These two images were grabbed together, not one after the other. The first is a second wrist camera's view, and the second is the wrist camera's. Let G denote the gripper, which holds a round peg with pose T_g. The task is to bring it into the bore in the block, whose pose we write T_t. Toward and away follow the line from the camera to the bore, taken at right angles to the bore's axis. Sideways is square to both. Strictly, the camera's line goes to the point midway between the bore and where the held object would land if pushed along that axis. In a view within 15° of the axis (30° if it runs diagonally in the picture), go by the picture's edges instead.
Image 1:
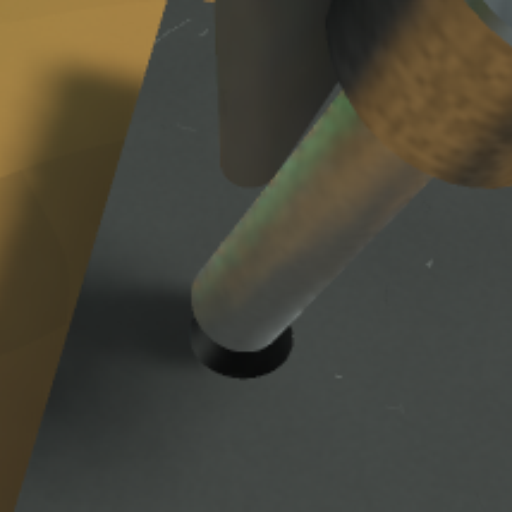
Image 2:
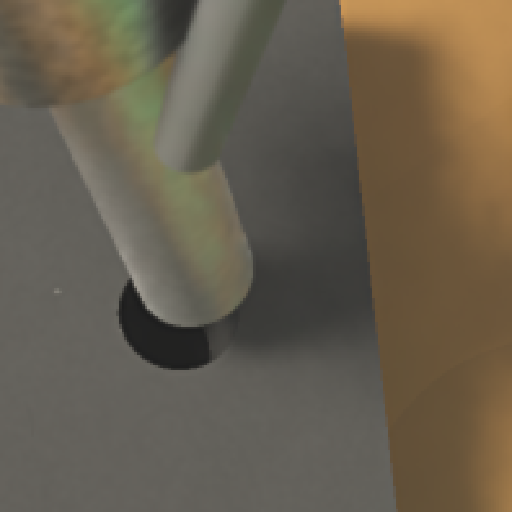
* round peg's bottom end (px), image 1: (238, 304)
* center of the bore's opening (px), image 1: (241, 335)
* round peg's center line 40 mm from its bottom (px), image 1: (465, 45)
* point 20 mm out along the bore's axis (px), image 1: (257, 174)
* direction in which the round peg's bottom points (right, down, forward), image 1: [-0.36, 0.20, 0.91]
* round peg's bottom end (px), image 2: (195, 274)
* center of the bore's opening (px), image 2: (178, 312)
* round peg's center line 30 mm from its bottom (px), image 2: (103, 52)
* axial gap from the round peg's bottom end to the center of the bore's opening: 6 mm
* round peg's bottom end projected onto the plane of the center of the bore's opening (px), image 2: (182, 297)
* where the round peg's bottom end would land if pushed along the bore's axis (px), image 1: (234, 345)
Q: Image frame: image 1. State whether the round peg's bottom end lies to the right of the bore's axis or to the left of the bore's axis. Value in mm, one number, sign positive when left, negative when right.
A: 1
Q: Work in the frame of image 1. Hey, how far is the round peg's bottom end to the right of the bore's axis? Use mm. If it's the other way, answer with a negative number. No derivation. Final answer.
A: -1
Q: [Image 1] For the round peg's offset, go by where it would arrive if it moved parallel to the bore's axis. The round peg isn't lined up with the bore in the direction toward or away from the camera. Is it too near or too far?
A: Too near
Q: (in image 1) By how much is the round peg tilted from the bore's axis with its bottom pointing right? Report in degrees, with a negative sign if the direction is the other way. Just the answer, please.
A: -18
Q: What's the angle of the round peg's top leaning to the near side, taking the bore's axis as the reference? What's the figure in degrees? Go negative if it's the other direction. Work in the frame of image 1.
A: 12
